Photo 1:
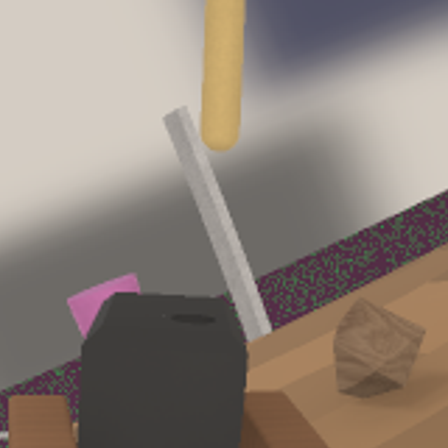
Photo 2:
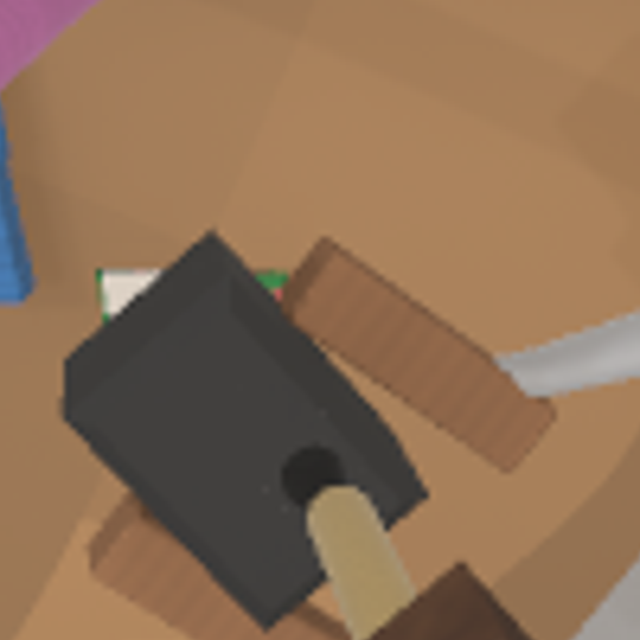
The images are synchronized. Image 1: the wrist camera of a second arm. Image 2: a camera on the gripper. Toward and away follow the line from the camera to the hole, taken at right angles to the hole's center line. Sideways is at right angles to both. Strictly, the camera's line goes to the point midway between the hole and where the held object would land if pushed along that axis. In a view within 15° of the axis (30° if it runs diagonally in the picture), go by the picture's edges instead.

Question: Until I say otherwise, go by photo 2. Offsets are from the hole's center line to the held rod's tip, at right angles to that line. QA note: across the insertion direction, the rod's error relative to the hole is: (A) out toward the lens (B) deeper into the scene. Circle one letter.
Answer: A
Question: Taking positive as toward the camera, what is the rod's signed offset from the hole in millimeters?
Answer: +4.6 mm
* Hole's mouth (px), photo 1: (193, 318)
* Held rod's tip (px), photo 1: (218, 151)
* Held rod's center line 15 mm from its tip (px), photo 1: (223, 46)
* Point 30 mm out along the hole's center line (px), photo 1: (204, 101)
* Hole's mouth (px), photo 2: (313, 477)
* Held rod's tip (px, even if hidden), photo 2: (336, 509)
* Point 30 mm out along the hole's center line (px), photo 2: (356, 588)
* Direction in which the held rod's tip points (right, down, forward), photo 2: [0.00, -0.23, 0.97]
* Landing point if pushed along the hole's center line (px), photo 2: (305, 432)
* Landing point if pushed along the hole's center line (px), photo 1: (209, 314)
